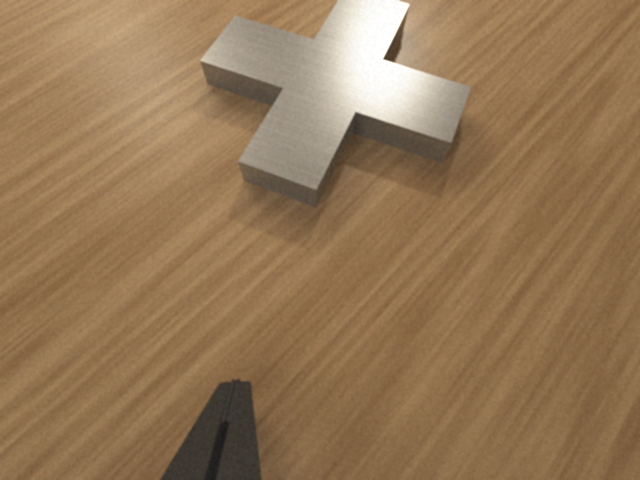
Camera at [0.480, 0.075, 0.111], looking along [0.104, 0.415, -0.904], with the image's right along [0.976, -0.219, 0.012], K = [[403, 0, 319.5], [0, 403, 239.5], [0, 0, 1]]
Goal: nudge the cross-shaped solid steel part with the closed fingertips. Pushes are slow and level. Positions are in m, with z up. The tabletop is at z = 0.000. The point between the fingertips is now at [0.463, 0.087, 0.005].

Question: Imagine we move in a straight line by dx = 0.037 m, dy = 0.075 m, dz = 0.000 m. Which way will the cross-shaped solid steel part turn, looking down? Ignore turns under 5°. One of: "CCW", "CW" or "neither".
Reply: neither

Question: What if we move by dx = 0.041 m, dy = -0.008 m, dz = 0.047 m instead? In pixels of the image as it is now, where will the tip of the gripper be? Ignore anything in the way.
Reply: [471, 358]
